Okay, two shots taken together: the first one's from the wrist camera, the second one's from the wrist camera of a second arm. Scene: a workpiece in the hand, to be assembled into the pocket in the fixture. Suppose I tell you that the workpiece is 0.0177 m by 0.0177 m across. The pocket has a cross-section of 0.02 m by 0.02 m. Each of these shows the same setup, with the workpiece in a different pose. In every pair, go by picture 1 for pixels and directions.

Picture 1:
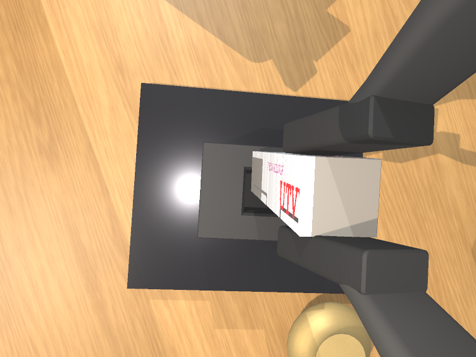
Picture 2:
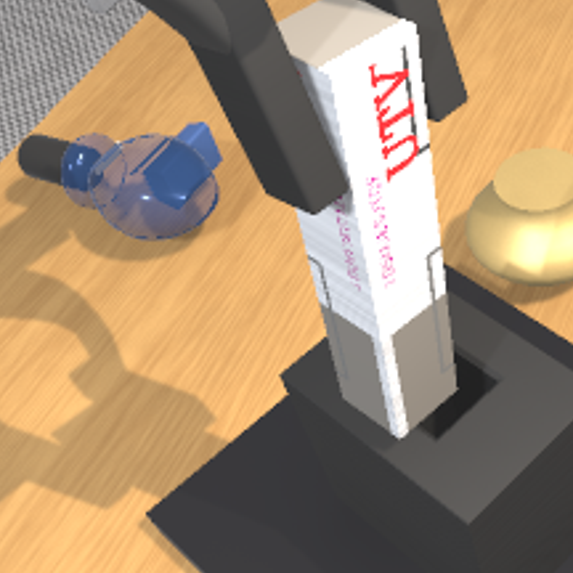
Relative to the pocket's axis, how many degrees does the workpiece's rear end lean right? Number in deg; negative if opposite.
-0.2

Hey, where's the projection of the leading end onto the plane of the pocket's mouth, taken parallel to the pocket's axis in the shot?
(269, 172)

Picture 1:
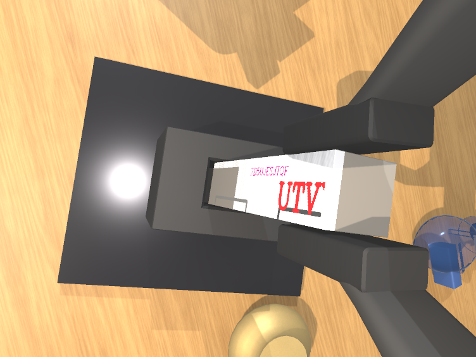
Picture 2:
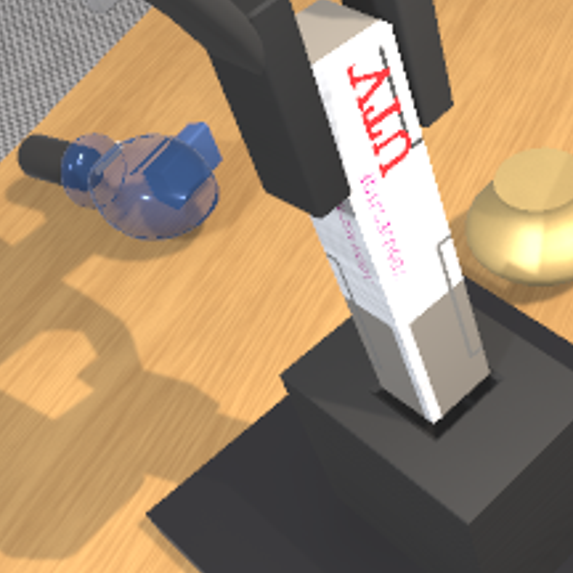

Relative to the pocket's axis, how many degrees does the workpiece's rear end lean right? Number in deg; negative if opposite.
5.3

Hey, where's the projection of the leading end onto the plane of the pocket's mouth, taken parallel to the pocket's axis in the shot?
(229, 186)

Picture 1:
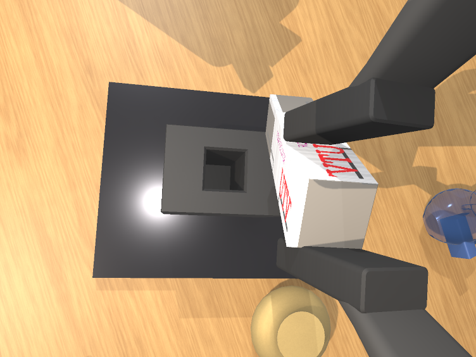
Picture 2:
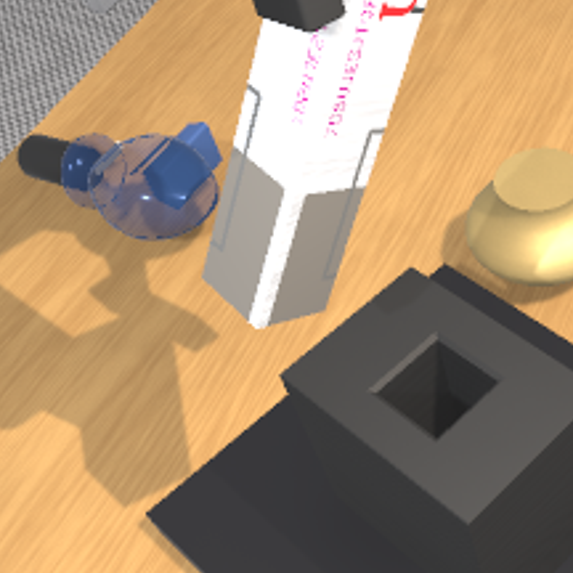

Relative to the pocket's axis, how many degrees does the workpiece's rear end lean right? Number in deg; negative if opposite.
-8.7

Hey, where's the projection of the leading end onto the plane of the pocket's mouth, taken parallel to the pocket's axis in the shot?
(268, 133)

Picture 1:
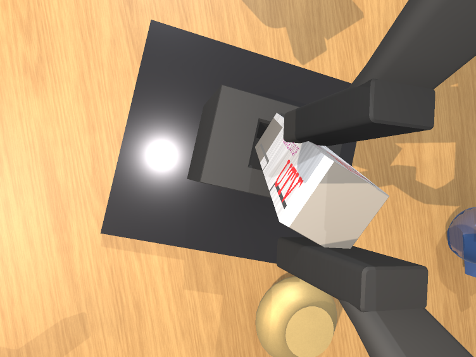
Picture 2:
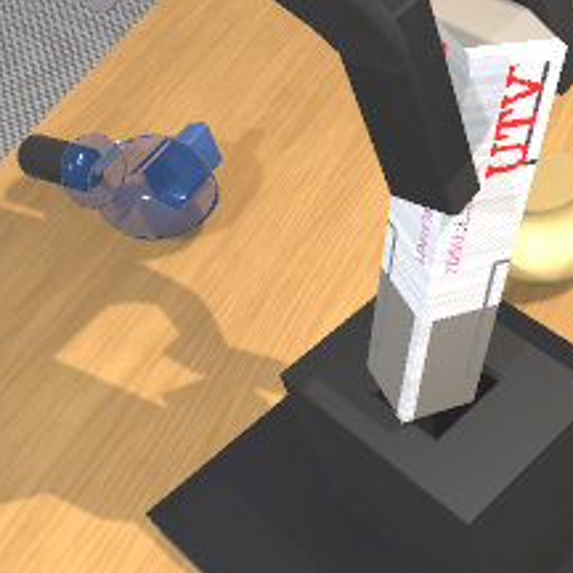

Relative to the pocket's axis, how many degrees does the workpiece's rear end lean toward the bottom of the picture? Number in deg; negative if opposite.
11.9

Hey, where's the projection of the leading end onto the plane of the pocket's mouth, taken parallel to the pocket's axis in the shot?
(279, 141)

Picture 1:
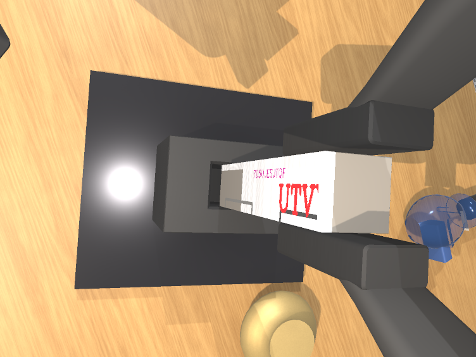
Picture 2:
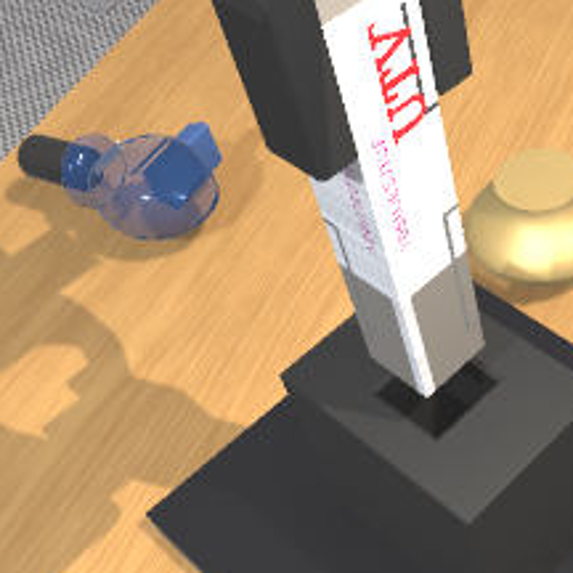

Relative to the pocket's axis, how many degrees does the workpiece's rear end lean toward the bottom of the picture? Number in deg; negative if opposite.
0.0

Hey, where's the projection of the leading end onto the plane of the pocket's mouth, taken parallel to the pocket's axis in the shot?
(232, 186)

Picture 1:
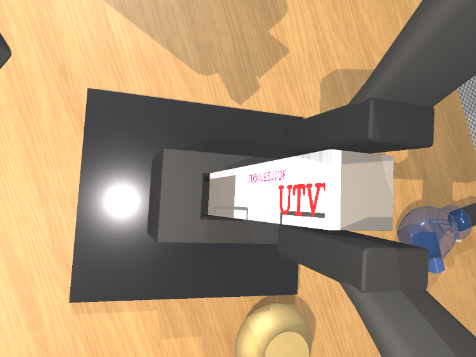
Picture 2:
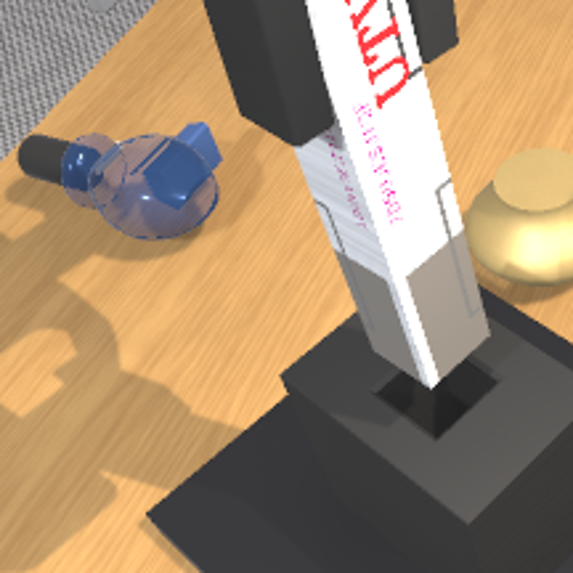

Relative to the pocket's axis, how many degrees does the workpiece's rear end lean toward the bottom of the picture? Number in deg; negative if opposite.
0.5

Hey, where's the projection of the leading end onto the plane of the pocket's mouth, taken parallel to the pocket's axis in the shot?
(217, 195)
